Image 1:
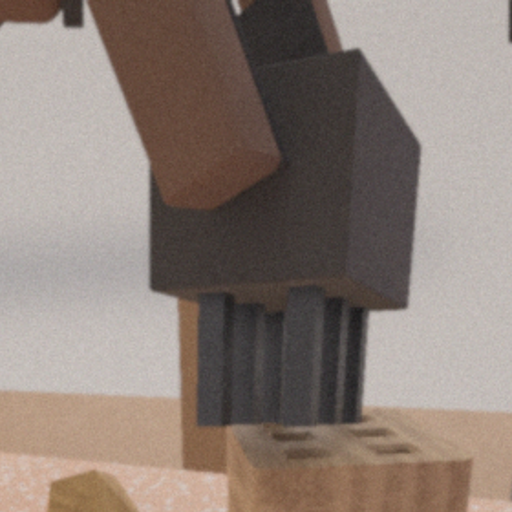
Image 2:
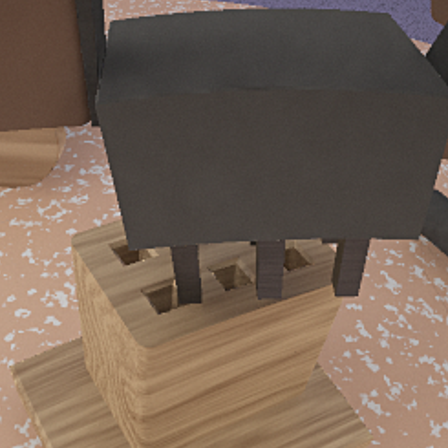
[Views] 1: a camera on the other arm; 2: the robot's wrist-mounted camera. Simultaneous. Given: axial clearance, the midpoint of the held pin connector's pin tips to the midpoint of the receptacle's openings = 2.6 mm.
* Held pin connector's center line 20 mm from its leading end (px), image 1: [291, 273]
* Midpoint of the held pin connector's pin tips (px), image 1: [284, 425]
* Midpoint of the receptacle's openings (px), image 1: [333, 434]

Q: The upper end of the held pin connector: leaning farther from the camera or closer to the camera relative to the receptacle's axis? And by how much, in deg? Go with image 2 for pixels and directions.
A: 3.6° closer

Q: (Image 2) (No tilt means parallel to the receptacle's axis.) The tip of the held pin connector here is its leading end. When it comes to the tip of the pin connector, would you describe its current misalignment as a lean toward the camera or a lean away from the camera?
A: Away
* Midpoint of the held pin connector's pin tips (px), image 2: [263, 263]
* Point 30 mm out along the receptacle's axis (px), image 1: [344, 207]

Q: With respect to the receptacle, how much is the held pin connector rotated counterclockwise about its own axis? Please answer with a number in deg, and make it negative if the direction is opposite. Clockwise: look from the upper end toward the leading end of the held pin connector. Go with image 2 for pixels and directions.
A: -27.2

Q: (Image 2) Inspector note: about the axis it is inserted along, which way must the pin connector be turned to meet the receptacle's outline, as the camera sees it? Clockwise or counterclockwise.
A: counterclockwise
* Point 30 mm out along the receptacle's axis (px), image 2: [236, 93]

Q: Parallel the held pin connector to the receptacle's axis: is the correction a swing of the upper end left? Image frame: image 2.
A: No

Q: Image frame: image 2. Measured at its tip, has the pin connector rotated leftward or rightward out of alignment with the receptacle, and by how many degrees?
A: Rightward, 8.5°
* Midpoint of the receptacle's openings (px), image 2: [213, 251]
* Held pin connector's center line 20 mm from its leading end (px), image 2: [265, 162]
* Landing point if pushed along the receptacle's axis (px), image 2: [261, 274]
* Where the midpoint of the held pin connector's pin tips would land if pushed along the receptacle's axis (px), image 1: [284, 442]

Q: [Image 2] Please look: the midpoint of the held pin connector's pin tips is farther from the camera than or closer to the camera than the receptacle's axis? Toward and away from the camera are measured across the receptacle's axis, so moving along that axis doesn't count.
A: Closer

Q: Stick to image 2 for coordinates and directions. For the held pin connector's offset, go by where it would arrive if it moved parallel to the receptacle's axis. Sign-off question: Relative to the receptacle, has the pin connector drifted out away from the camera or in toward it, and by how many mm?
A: In toward the camera, 3.4 mm

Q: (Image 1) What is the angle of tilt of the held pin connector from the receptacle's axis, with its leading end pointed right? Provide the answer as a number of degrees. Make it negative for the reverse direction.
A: -1.0

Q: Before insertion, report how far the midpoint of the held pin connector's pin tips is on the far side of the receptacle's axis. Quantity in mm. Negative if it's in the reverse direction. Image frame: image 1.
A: -5.7

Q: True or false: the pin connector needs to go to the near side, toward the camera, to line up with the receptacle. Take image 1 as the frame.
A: False
